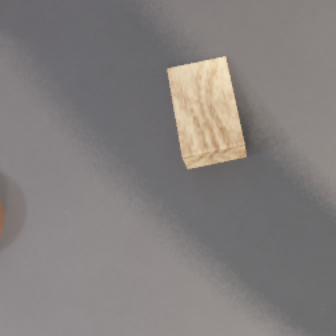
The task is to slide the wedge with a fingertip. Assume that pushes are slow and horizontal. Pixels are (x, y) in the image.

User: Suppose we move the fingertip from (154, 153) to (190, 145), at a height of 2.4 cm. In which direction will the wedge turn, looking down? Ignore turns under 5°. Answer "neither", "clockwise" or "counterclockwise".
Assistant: counterclockwise
